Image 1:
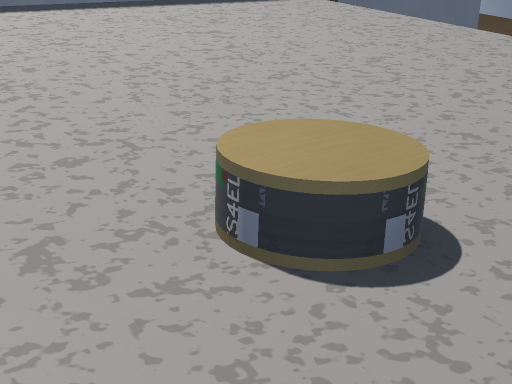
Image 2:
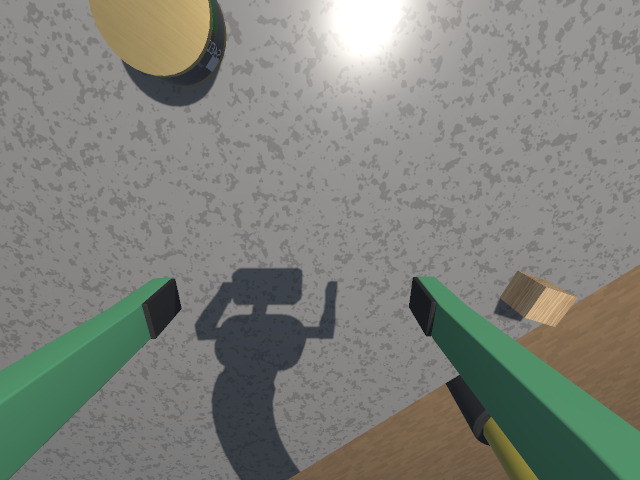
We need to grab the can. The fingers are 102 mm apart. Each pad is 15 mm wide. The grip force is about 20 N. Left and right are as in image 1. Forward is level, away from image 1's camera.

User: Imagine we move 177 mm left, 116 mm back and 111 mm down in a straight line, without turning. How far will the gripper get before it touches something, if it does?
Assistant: All the way
